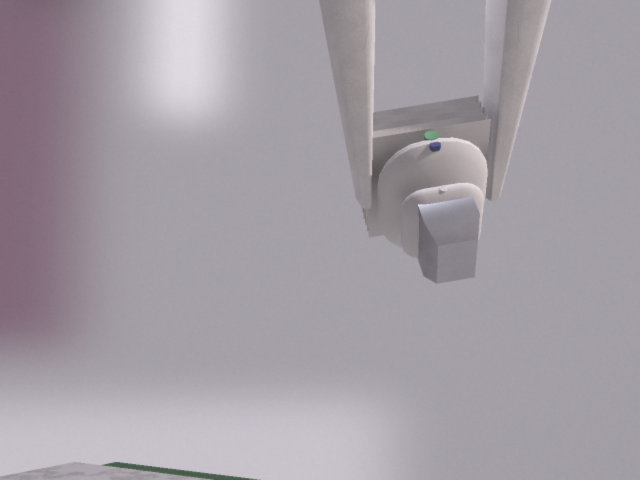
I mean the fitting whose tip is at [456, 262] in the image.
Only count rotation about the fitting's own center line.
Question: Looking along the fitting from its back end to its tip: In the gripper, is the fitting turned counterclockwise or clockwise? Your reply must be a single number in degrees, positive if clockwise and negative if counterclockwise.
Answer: +8
